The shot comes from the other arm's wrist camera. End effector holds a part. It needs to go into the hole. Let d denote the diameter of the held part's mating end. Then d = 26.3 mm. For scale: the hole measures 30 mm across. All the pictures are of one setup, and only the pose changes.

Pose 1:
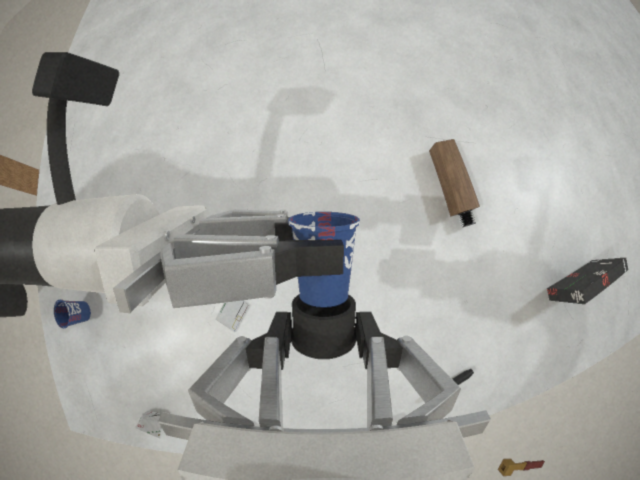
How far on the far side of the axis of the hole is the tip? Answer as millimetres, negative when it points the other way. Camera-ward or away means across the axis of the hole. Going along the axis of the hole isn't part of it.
0
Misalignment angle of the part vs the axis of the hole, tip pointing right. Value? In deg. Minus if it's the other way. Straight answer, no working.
0.0
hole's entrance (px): [323, 302]
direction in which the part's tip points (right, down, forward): [0.00, 0.96, 0.29]

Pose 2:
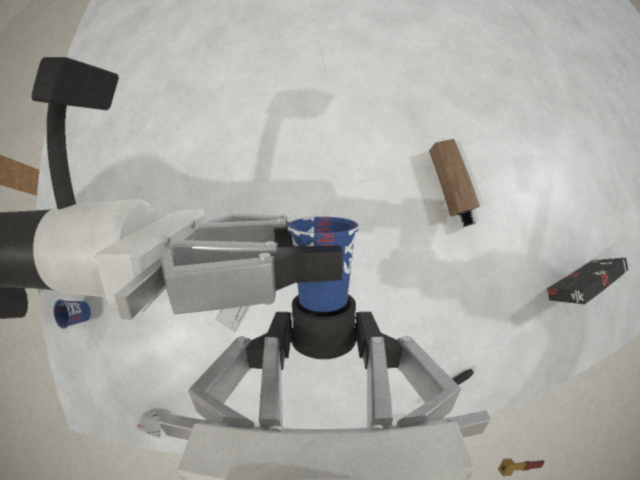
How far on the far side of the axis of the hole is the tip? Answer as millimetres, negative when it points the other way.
0
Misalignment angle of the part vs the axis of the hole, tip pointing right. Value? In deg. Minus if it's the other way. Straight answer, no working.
0.2
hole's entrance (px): [323, 302]
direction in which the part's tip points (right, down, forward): [0.00, 0.96, 0.29]

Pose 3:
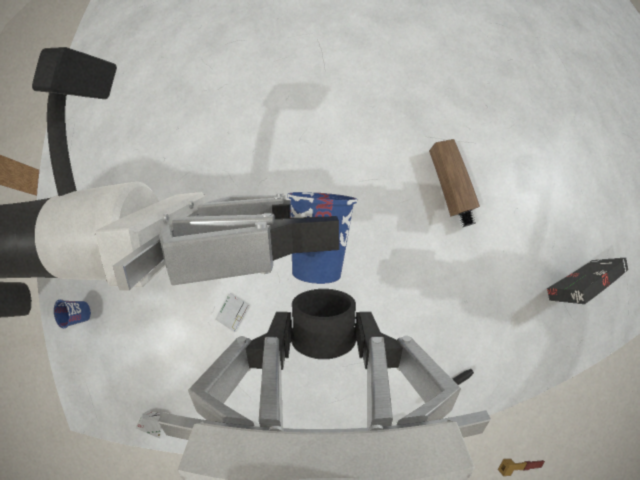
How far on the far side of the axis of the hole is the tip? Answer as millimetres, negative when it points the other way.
3
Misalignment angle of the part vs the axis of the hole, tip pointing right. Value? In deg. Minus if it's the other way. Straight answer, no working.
-4.3
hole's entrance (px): [323, 302]
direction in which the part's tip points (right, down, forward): [-0.08, 0.97, 0.24]

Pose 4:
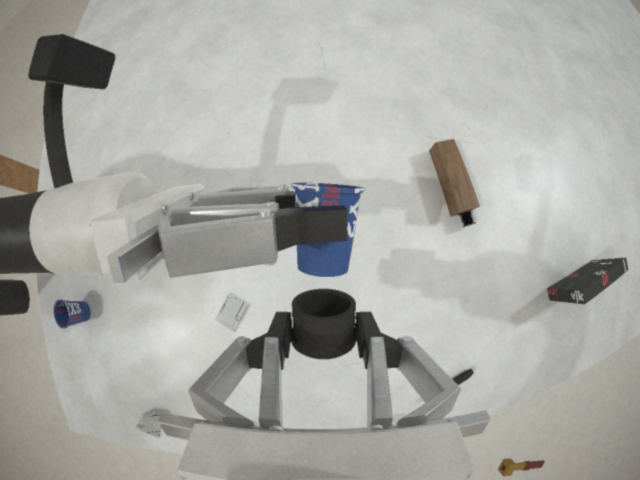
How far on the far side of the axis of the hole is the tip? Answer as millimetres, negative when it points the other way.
-2
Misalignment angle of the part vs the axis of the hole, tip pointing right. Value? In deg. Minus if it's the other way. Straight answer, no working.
-3.4
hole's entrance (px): [323, 302]
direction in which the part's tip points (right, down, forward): [-0.06, 0.97, 0.24]

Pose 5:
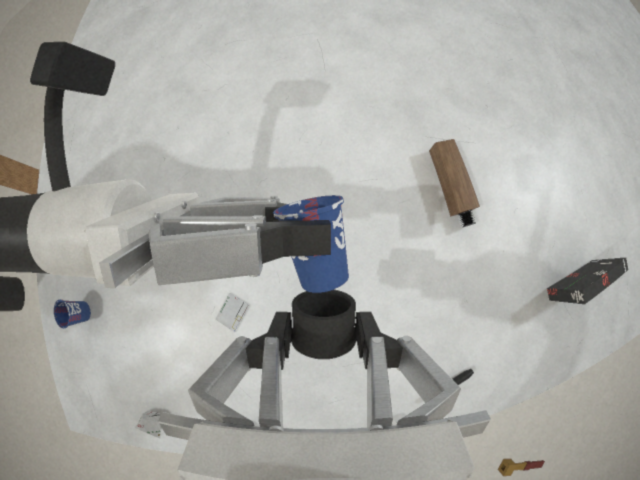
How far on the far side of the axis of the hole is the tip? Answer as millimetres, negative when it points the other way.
2
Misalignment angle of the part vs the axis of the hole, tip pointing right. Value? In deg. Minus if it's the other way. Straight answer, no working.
11.6
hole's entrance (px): [323, 302]
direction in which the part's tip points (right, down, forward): [0.20, 0.93, 0.30]

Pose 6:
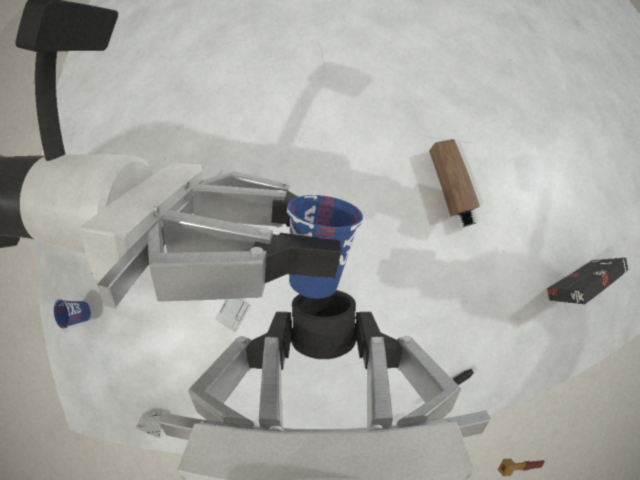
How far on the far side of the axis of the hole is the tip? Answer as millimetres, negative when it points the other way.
0
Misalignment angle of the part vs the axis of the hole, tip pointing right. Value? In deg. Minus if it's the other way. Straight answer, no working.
-8.1
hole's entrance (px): [323, 302]
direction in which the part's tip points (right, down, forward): [-0.14, 0.86, 0.49]

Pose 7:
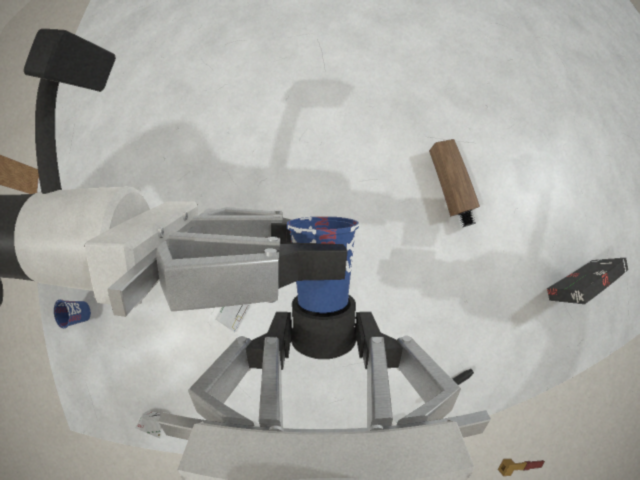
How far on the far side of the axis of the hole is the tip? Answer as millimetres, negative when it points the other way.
-4
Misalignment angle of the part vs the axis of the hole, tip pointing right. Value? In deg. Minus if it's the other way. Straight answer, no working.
0.3
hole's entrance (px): [323, 302]
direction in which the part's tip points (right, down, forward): [0.01, 0.97, 0.25]

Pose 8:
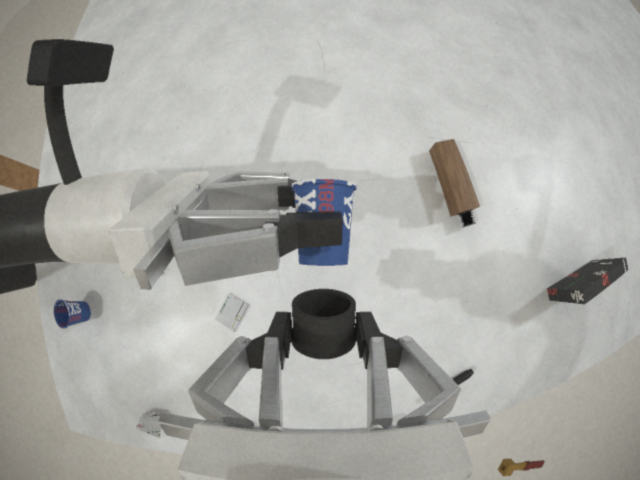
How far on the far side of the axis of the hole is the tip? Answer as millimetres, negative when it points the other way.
5
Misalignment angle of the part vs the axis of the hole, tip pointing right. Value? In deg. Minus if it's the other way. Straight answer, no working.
-0.3
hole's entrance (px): [323, 302]
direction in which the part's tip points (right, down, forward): [-0.01, 1.00, -0.01]
